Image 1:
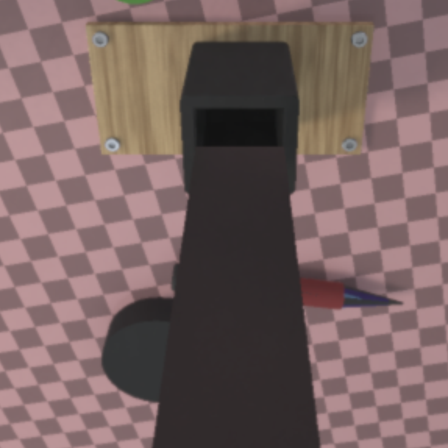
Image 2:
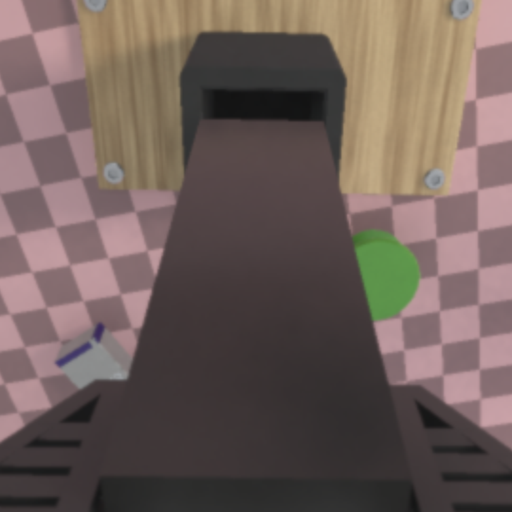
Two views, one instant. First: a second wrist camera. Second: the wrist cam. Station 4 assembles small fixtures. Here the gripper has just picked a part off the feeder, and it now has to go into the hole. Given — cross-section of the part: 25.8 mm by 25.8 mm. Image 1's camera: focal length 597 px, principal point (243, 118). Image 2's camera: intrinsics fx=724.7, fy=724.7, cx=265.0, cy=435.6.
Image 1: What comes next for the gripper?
It's lined up and straight, so guide it straight in.
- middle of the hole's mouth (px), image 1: (239, 148)
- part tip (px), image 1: (239, 183)
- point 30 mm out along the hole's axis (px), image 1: (239, 200)
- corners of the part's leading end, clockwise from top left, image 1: (195, 146), (284, 146), (281, 218), (198, 218)
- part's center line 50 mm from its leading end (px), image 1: (238, 306)
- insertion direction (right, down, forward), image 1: [0.00, -0.46, 0.89]
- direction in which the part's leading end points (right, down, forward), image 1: [0.00, -0.45, 0.89]
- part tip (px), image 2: (261, 182)
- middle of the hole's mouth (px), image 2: (262, 154)
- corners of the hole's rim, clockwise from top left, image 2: (201, 89), (324, 92), (316, 213), (205, 211)
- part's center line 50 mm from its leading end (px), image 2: (259, 281)
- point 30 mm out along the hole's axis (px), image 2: (261, 196)
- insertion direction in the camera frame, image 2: [0.00, -0.60, 0.80]
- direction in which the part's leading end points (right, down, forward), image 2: [0.00, -0.60, 0.80]
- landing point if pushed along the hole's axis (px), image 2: (261, 154)
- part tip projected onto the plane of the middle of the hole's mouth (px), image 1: (240, 148)
